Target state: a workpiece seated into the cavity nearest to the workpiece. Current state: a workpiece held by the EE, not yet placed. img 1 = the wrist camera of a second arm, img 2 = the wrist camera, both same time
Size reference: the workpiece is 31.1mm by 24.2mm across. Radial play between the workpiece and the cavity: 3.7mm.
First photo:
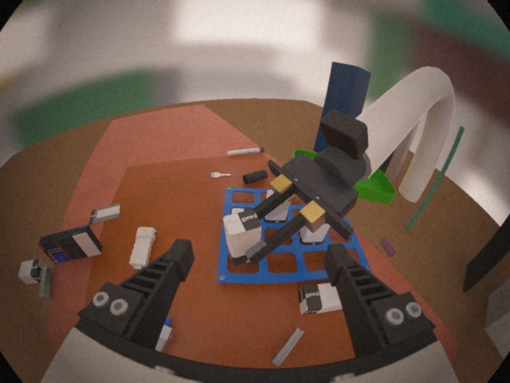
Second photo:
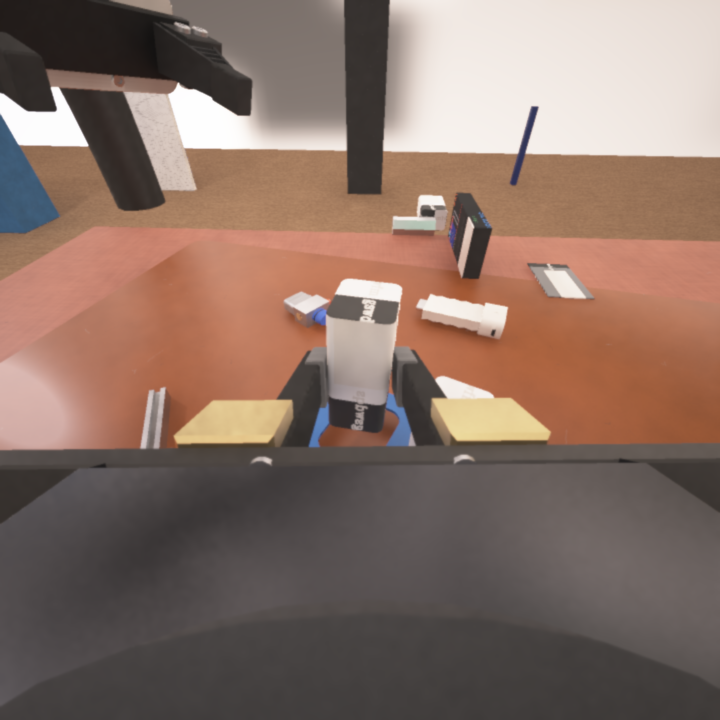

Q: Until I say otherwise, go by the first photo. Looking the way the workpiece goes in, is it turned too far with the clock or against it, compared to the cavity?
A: Against it

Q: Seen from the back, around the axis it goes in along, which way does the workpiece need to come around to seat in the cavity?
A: Clockwise

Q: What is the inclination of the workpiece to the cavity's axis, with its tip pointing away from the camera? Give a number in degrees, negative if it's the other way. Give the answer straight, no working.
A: 0

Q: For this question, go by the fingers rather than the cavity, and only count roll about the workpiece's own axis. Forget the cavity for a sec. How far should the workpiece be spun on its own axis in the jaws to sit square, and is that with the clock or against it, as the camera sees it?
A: 10 degrees against the clock

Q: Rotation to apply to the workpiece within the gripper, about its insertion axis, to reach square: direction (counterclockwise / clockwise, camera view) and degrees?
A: counterclockwise, 10°

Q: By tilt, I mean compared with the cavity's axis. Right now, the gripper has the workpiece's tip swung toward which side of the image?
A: Right

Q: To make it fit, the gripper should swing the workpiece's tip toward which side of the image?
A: Left
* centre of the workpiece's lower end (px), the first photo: (243, 254)
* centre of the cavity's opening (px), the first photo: (243, 262)
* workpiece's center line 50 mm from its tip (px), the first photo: (242, 225)
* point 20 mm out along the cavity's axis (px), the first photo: (243, 253)
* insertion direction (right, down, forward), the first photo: [-0.09, 0.79, 0.61]
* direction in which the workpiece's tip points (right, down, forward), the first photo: [-0.02, 0.79, 0.61]
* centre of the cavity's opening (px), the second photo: (359, 429)
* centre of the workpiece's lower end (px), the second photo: (360, 405)
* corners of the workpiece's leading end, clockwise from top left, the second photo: (342, 379), (389, 386), (381, 434), (326, 425)
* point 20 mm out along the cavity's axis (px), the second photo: (360, 403)
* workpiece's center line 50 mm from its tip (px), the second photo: (365, 311)
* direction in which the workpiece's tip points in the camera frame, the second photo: [-0.04, 0.78, 0.62]
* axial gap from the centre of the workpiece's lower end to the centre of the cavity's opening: 18.5 mm
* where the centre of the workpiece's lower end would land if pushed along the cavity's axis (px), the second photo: (360, 428)
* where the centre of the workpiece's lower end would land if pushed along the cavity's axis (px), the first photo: (243, 262)
